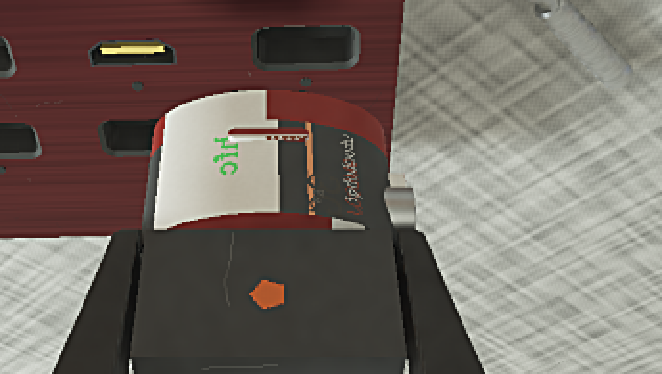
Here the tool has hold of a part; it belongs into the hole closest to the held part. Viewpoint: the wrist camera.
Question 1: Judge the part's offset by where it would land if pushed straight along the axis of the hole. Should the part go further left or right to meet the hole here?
right

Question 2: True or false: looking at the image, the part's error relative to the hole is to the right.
False

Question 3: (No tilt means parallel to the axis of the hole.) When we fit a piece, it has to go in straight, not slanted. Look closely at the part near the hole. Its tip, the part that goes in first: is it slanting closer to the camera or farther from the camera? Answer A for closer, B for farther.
B

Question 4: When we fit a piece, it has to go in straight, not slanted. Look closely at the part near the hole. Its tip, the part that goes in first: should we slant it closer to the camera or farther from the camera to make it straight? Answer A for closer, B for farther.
A

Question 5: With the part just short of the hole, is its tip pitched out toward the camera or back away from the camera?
Back away from the camera
